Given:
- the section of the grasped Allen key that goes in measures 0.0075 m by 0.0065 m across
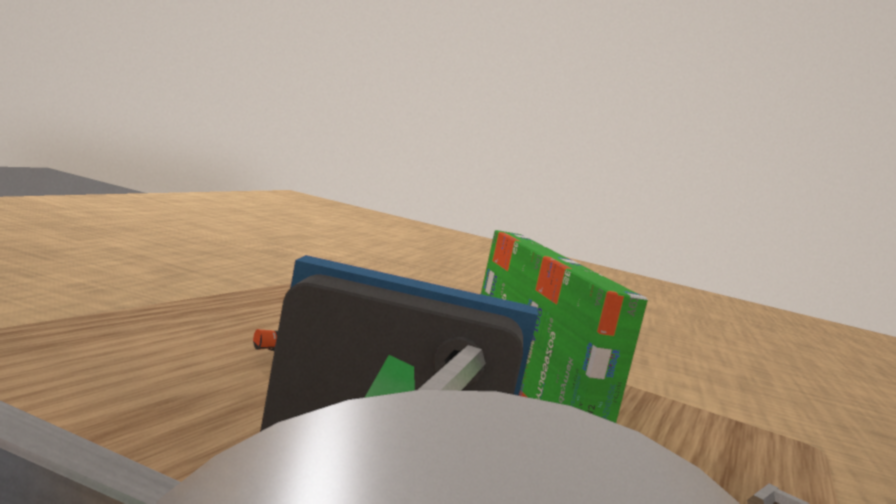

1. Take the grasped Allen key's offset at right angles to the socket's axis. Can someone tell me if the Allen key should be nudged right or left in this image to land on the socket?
It should be nudged left.
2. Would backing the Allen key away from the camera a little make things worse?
No
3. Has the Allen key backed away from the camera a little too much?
No
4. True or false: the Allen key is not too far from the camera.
True
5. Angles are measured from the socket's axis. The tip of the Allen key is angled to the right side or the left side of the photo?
It is angled to the right side.
